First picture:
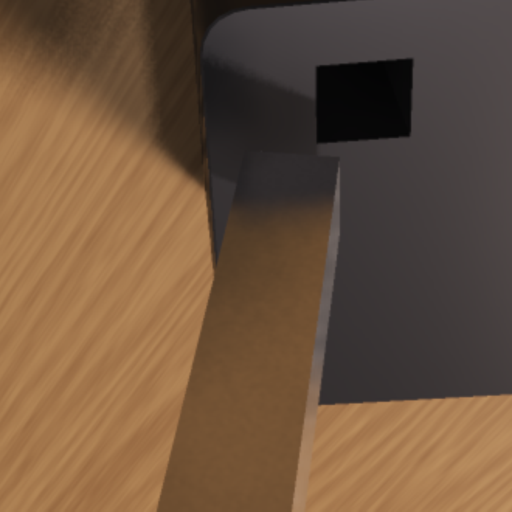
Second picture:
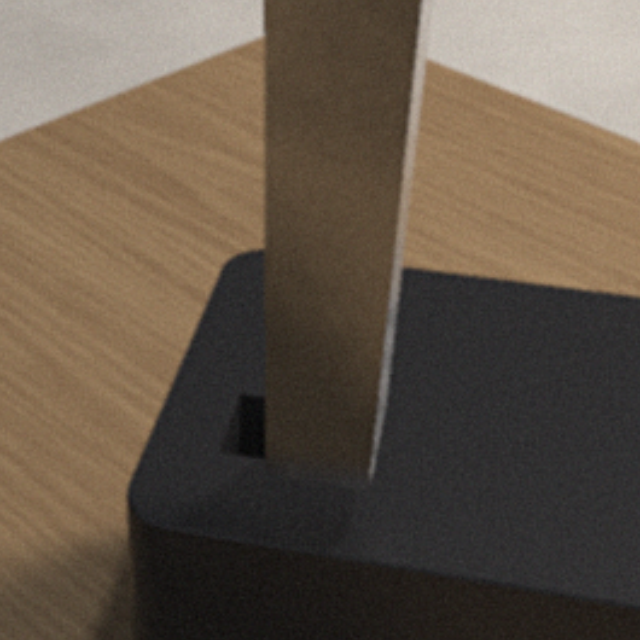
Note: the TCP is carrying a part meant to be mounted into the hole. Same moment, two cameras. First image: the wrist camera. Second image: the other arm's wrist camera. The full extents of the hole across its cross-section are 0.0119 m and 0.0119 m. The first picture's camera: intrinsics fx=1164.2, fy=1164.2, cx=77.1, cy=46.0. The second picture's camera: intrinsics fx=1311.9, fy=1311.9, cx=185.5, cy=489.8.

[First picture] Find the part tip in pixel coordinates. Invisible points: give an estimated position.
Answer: (292, 190)

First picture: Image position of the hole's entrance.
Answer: (363, 101)

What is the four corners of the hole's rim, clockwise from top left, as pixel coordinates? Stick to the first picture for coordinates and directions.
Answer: (315, 65), (413, 57), (410, 136), (316, 143)

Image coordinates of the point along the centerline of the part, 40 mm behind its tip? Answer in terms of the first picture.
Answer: (245, 451)

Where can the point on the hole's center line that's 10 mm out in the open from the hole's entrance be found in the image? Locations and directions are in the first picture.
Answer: (378, 148)

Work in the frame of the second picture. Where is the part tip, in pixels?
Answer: (326, 441)

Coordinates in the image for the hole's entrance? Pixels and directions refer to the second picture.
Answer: (277, 429)

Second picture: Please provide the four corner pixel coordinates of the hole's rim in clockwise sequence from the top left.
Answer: (240, 393), (334, 407), (317, 468), (219, 452)

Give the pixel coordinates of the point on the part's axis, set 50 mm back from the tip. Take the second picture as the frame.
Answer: (348, 71)

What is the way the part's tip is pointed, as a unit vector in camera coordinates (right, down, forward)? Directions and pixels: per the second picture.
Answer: [0.05, 0.57, 0.82]

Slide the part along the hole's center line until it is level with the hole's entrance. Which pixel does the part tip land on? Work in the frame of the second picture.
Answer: (322, 491)

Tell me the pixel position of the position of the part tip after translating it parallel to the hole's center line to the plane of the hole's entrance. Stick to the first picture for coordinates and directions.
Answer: (285, 154)

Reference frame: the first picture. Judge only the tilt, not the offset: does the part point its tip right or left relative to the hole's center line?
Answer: Right

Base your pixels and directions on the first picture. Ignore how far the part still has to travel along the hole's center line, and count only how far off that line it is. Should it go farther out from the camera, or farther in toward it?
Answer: Farther in toward the camera, 5.2 mm.

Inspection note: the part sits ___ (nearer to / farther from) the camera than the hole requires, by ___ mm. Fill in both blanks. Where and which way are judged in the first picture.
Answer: Farther from, 5.2 mm

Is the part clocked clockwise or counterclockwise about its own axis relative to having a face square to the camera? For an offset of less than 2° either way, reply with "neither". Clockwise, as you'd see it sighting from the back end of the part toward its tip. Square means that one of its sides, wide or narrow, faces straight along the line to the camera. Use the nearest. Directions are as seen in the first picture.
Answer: Counterclockwise

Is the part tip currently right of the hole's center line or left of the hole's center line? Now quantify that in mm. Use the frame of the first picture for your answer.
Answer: Left, 11.2 mm

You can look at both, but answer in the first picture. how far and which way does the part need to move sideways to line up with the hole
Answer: 11.2 mm right

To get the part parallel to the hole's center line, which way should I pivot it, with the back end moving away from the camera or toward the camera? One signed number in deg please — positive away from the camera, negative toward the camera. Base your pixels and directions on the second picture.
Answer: 14
